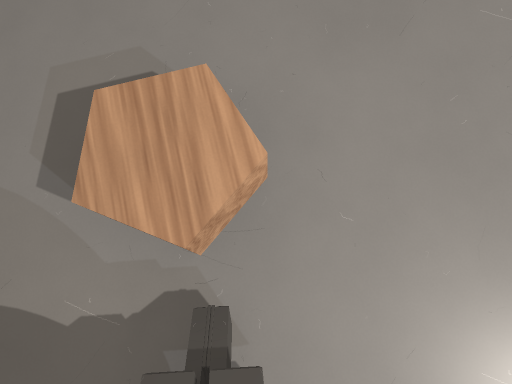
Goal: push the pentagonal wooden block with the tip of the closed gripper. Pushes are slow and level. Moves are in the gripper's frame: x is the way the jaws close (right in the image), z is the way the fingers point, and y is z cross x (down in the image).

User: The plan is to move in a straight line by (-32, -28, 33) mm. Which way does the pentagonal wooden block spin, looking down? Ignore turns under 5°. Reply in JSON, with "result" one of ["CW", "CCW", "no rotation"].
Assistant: {"result": "CW"}
